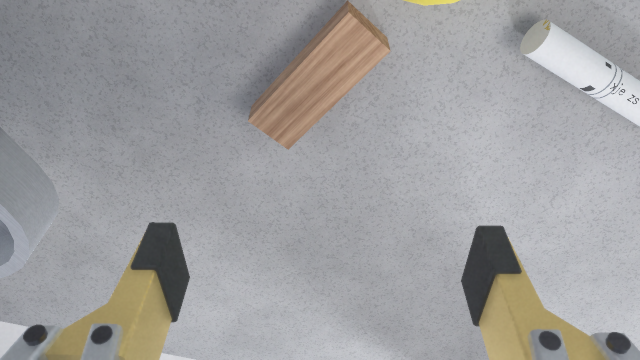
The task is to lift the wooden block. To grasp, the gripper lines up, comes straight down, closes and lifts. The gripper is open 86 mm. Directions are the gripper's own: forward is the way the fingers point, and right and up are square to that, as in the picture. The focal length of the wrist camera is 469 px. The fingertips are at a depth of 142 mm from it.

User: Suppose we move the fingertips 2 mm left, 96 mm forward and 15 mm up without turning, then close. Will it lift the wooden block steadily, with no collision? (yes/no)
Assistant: yes

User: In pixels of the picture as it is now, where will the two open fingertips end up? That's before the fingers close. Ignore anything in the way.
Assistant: (226, 67) and (420, 68)
